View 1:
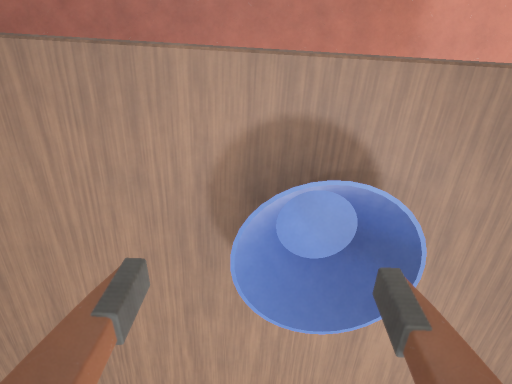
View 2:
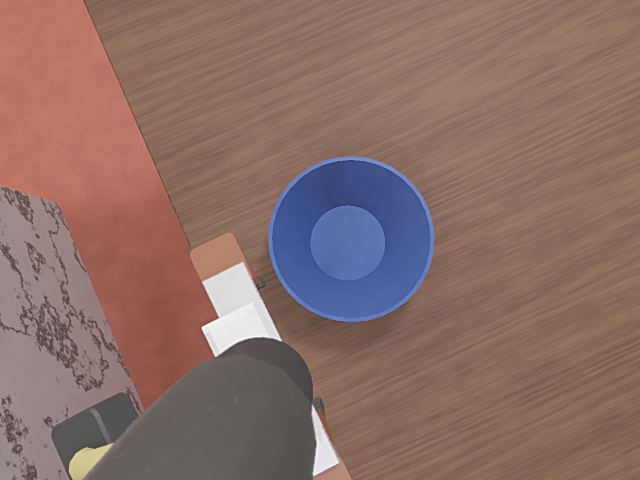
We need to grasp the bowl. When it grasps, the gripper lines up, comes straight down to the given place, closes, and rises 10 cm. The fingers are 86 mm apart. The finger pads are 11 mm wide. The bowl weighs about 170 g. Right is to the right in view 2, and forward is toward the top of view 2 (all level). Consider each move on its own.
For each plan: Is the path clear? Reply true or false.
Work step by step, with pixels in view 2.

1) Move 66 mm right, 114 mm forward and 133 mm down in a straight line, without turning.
Path of the gripper's tip: [284, 344] to [360, 210]
Height above the table: 176 mm to 43 mm
After 170 mm, a finger hits the bowl at [337, 168].
Answer: false

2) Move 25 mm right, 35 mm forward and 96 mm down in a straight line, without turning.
Path of the gripper's tip: [284, 344] to [319, 292]
Height above the table: 176 mm to 80 mm
Nothing is in the way.
Answer: true

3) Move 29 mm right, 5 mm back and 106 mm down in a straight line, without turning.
Path of the gripper's tip: [284, 344] to [323, 337]
Height above the table: 176 mm to 70 mm
Nothing is in the way.
Answer: true

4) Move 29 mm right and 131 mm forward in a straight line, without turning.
Path of the gripper's tip: [284, 344] to [324, 163]
Height above the table: 176 mm to 176 mm
Nothing is in the way.
Answer: true
